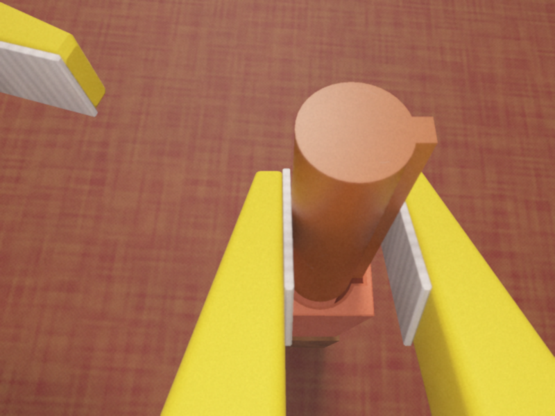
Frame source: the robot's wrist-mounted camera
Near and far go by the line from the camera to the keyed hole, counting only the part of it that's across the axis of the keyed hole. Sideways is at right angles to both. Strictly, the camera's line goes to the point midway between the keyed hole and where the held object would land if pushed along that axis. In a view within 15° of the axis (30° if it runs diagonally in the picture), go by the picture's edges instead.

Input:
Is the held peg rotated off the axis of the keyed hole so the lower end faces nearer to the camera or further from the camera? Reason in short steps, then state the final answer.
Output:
Lower end at x=319, y=269
50 mm back along its center line: x=340, y=186
If it were straight, that would be at x=356, y=208
The difference has a component of 11.7 px further from the camera
At about 4.98 px/mm, that's 11.7 / 4.98 = 2.3 mm
Its top leans asin(2.3 / 50) = 3° that way, so its lower end points nearer to the camera
Answer: nearer
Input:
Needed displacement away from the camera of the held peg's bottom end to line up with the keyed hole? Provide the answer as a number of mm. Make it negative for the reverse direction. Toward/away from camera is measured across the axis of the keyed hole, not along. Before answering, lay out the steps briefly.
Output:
Lower end at x=319, y=269, keyed hole at x=318, y=271
Gap along the axis ≈ 1.1 mm
Pushed straight in, it lands at x=318, y=270
Its miss has a component of 0.3 px further from the camera
Scale that way ≈ 3.4 px/mm
Offset = 0.3 / 3.4 = 0.1 mm
Answer: -0.1
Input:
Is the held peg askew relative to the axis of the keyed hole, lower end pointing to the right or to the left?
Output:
right
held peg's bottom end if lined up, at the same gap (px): x=319, y=270
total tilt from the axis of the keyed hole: 6°
